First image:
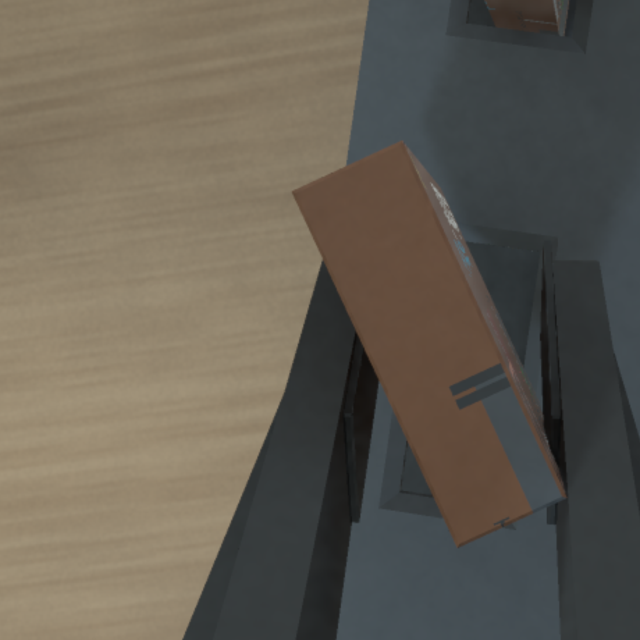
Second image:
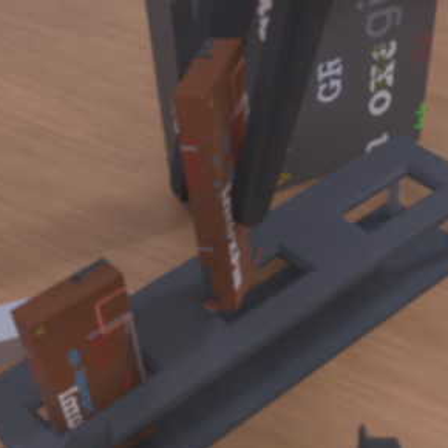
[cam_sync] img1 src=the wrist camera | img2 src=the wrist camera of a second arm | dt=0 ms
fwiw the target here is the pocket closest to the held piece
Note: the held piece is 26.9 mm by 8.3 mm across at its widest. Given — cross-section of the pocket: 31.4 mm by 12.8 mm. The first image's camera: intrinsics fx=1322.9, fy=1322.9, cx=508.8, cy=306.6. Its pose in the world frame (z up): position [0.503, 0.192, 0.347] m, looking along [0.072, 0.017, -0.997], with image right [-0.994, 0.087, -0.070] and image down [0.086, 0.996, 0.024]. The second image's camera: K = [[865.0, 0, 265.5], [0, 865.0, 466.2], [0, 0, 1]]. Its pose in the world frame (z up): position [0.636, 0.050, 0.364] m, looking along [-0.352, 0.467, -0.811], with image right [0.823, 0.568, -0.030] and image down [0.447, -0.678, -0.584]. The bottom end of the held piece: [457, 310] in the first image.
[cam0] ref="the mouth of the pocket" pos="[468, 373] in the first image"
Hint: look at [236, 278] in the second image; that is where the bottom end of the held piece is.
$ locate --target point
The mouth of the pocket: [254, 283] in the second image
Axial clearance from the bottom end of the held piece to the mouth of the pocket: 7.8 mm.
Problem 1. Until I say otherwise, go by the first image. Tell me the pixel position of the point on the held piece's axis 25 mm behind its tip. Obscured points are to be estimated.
[449, 321]
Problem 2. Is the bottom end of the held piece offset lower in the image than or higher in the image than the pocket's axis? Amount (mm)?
higher, 8 mm
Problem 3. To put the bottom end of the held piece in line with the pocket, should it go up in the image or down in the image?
down
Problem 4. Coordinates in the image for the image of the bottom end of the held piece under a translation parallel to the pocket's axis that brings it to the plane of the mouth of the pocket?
[464, 309]
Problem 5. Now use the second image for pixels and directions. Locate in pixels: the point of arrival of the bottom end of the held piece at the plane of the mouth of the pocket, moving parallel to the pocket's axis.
[238, 299]
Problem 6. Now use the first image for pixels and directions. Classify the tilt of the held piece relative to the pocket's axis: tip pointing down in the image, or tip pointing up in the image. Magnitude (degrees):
up, 1°
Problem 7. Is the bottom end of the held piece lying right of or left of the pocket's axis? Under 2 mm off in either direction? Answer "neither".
neither
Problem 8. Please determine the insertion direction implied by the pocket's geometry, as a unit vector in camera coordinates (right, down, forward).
[0.07, -0.02, 1.00]
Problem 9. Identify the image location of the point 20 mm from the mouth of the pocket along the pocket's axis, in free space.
[448, 387]
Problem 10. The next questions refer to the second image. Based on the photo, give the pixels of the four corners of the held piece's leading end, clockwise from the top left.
[235, 248], [263, 250], [237, 311], [208, 308]
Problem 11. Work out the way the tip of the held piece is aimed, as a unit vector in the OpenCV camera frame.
[0.08, 0.63, 0.77]
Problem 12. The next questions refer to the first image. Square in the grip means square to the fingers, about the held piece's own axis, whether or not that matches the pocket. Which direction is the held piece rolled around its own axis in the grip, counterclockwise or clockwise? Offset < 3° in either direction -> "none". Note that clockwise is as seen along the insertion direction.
counterclockwise
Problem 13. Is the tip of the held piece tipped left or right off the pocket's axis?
left
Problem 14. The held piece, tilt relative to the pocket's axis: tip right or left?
left
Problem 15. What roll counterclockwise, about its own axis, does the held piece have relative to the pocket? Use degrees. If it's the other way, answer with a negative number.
33
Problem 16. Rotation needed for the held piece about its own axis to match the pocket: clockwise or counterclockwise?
clockwise
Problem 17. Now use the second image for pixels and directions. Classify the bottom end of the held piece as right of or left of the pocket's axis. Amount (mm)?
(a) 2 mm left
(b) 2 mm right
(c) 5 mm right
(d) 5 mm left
d
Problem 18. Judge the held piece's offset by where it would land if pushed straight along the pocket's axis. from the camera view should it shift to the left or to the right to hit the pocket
to the right
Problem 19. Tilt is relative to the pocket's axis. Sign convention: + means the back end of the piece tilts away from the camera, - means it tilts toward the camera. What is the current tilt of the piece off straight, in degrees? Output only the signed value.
+4
